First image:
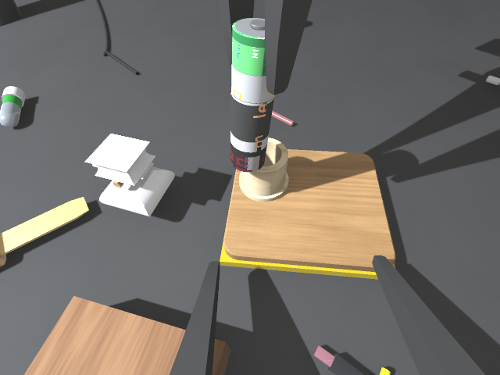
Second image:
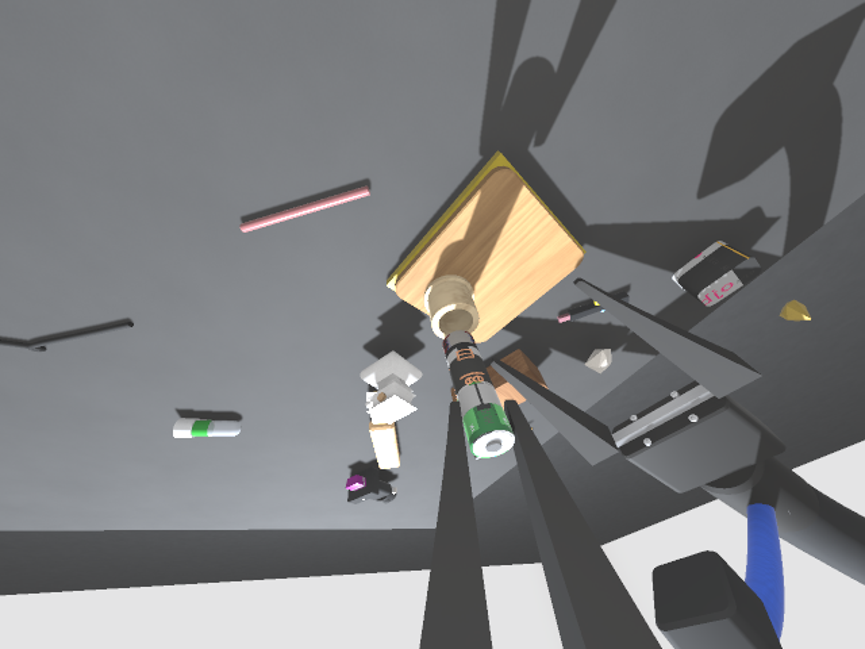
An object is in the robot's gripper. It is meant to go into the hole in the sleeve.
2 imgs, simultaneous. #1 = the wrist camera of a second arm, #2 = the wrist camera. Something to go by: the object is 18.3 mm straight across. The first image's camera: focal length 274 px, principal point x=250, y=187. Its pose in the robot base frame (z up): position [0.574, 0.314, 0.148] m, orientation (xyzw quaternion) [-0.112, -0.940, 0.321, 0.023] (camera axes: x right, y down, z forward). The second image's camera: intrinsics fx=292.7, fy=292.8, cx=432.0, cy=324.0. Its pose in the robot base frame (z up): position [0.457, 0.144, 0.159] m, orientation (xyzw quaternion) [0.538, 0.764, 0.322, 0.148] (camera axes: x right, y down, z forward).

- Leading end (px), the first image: x=247, y=160
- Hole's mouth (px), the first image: x=264, y=153
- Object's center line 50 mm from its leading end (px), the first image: x=255, y=68
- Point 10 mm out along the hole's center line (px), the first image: x=264, y=139
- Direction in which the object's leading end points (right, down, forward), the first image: [-0.07, 0.64, 0.77]
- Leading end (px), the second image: x=458, y=342
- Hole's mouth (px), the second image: x=455, y=322
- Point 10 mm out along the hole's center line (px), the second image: x=459, y=335
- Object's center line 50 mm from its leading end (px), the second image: x=482, y=414
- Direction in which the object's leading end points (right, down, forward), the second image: [-0.14, -0.57, 0.81]
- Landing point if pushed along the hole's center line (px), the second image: x=456, y=338
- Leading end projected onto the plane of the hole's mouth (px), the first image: x=247, y=164
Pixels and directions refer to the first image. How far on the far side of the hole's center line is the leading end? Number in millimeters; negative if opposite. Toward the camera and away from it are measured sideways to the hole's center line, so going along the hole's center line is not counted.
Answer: -8
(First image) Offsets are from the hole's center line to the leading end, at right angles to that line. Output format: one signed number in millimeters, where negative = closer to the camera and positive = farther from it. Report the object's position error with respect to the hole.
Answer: -8
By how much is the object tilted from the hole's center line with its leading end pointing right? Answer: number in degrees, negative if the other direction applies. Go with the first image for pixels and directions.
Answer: -5.5
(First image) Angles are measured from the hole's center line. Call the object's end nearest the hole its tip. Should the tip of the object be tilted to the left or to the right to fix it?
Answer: The tip should be tilted to the right.
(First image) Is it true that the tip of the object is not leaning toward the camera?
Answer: No
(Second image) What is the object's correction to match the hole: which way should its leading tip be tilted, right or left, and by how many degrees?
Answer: Right, 2.7 degrees
